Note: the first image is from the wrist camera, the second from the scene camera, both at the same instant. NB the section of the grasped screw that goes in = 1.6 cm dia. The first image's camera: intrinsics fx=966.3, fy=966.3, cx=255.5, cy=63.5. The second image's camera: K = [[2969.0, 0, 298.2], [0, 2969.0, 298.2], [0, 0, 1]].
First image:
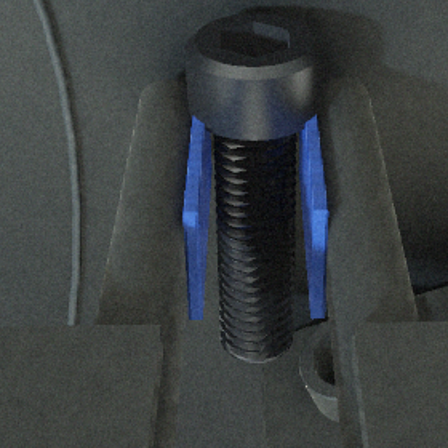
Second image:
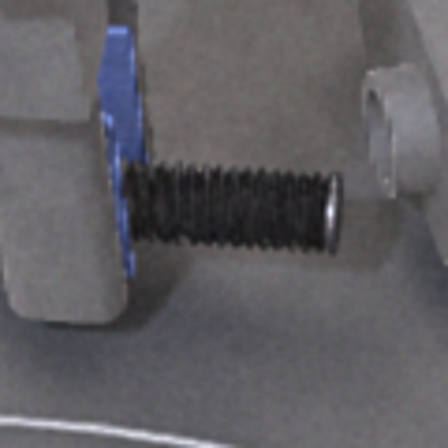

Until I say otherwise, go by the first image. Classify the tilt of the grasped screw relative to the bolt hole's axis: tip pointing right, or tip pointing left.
left
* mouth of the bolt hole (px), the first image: (349, 352)
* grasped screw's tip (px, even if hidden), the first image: (256, 338)
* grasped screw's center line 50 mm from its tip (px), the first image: (255, 139)
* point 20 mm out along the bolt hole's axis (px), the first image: (318, 290)
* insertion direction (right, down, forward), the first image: [0.37, 0.78, 0.50]
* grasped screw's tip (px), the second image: (338, 214)
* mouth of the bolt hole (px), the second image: (378, 135)
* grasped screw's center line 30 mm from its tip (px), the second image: (175, 203)
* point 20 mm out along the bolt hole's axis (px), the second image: (274, 153)
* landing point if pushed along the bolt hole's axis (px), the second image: (403, 203)
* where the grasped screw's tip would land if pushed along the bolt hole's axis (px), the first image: (277, 373)
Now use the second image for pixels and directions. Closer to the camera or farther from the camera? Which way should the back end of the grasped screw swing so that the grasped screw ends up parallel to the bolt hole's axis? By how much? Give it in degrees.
closer, 17.0 degrees
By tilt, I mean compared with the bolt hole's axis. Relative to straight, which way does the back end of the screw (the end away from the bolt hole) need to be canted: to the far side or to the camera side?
Camera side
